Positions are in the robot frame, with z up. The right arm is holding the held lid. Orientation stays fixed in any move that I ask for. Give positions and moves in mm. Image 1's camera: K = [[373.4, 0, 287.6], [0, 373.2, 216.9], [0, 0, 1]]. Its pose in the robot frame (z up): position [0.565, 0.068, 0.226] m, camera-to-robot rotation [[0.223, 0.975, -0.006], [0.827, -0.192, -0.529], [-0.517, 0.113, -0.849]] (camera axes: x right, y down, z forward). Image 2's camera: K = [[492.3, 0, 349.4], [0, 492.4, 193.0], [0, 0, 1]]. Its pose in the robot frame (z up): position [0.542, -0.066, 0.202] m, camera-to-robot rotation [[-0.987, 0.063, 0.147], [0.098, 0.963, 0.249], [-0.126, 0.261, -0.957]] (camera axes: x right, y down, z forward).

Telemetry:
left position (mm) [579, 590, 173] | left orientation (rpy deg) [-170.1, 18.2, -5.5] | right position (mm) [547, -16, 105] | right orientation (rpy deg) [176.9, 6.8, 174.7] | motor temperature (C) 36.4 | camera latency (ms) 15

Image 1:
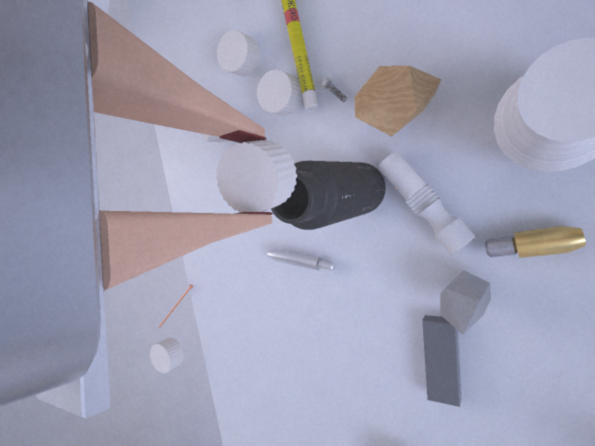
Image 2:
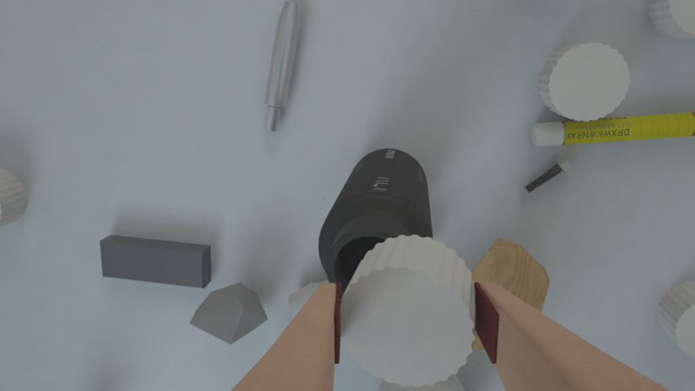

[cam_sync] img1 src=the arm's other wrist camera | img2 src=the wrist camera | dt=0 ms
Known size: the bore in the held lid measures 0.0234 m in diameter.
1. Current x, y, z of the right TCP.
[547, -16, 105]

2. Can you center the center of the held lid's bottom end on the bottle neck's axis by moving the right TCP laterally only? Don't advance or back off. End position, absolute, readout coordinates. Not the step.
[558, -15, 105]
